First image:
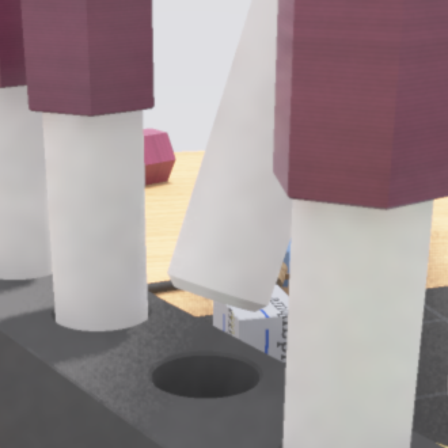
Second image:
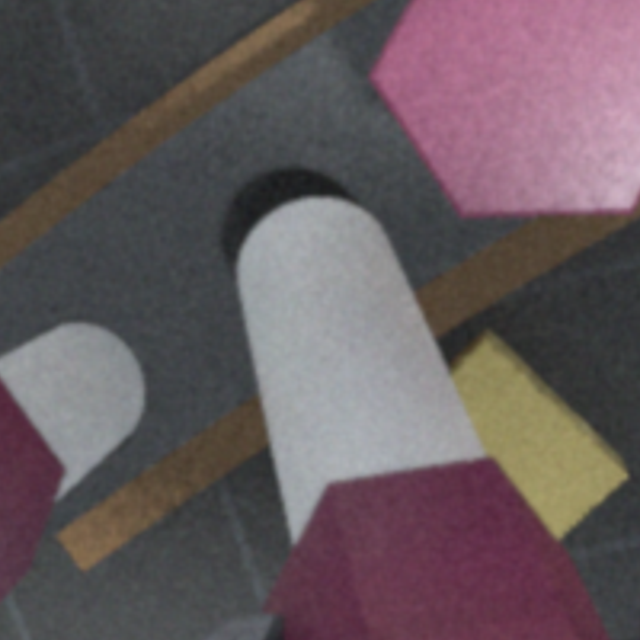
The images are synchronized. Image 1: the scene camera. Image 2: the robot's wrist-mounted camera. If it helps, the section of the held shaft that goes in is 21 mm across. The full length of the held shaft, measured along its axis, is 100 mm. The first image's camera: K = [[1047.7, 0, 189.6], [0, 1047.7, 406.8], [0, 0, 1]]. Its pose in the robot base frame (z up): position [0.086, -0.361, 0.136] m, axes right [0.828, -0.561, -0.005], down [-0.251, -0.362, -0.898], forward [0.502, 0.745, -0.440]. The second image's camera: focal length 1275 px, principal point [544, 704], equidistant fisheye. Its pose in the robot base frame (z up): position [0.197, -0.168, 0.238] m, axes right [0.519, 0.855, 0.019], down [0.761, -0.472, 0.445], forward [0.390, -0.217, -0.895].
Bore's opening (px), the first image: [205, 373]
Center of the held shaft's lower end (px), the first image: [214, 298]
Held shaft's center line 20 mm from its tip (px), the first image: [246, 200]
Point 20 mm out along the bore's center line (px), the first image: [205, 277]
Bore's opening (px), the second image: [291, 239]
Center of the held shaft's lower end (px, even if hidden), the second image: [313, 263]
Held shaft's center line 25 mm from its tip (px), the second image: [341, 349]
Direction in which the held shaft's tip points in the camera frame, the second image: [-0.28, -0.69, 0.67]
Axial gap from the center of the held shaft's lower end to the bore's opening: 13.7 mm
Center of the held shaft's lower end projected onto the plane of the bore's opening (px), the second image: [327, 252]
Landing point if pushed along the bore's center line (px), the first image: [214, 362]
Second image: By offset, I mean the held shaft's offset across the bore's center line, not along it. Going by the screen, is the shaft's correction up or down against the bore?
The correction is up on the screen.
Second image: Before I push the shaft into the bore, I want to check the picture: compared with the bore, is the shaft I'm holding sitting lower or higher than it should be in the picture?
lower
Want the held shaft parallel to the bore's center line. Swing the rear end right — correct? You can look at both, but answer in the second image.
No
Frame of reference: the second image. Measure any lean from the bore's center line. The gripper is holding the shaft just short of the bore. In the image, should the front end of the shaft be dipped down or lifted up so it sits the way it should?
down
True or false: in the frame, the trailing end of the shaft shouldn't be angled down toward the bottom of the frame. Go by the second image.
True
